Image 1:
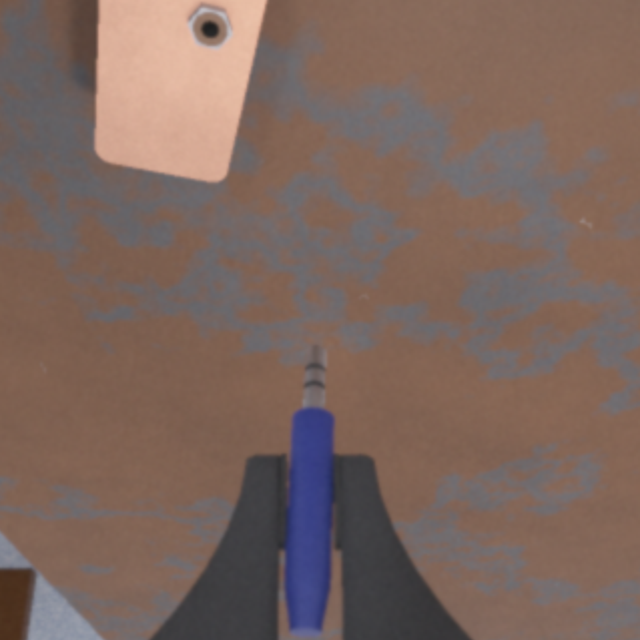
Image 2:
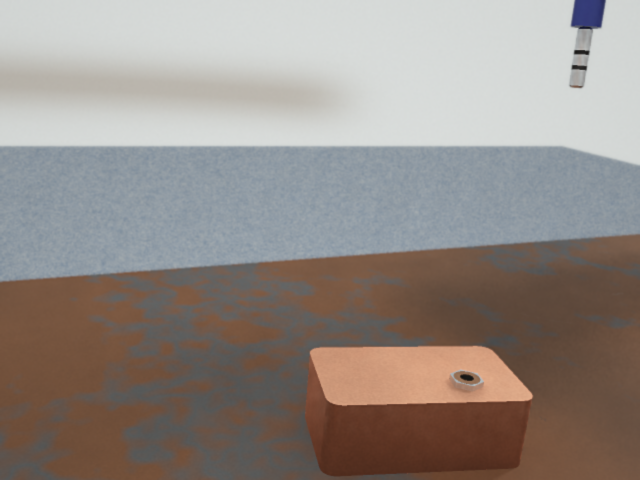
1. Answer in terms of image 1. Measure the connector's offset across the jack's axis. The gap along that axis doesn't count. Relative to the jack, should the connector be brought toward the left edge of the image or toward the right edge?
It should be brought toward the left edge.
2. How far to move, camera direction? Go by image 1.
2.2 mm away from the camera.
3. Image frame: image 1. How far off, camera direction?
2.2 mm too close to the camera.
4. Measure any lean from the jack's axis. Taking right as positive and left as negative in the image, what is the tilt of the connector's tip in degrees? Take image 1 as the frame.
4°
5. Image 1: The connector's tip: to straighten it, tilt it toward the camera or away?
Toward, by 2°.
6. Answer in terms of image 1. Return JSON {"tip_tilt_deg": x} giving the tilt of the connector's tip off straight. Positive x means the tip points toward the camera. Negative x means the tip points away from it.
{"tip_tilt_deg": -2}
